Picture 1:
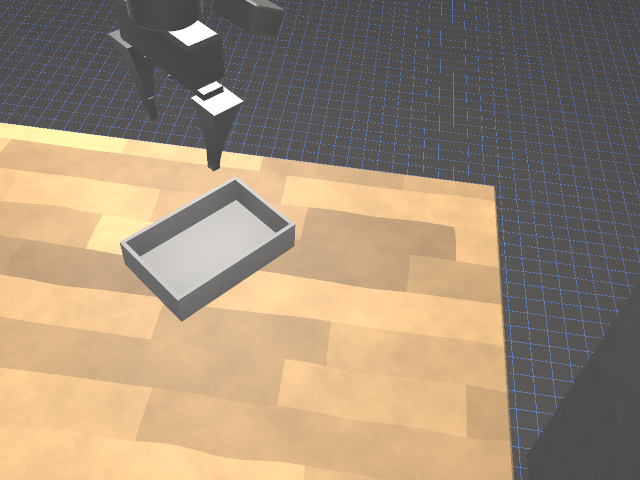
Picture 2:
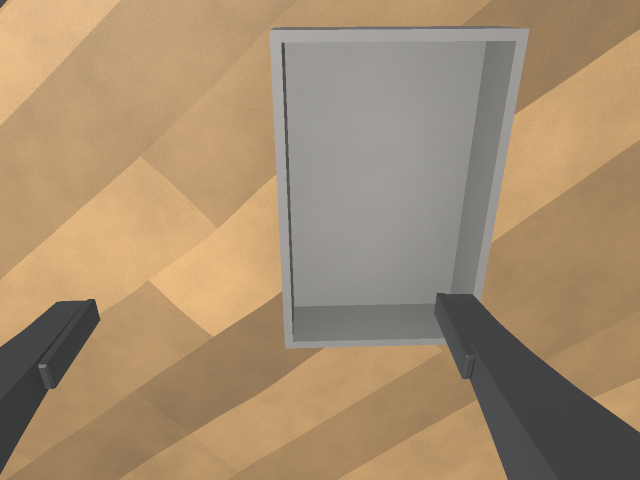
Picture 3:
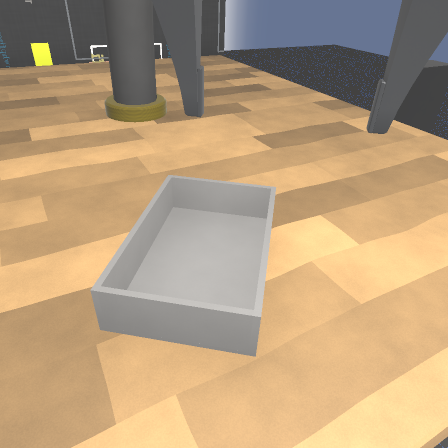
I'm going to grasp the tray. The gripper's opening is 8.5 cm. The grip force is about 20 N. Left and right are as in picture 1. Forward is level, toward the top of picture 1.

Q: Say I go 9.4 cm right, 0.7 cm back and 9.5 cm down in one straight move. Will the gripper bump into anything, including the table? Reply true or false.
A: true
